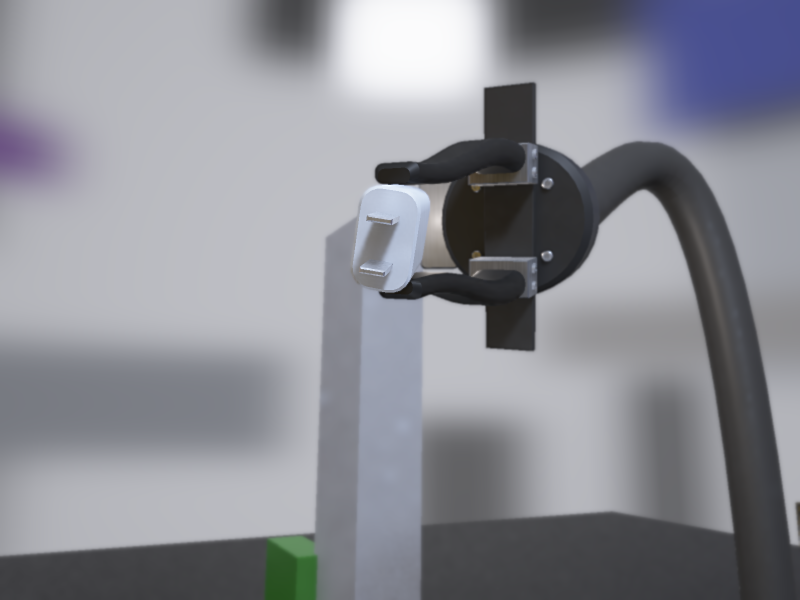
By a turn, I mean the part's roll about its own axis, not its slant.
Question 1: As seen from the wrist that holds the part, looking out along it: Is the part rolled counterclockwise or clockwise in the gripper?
Counterclockwise

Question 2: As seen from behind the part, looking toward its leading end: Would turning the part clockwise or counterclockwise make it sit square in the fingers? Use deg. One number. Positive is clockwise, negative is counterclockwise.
10

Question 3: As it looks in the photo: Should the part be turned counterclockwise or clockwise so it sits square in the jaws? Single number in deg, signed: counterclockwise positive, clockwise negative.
10

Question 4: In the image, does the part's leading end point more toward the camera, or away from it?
Toward
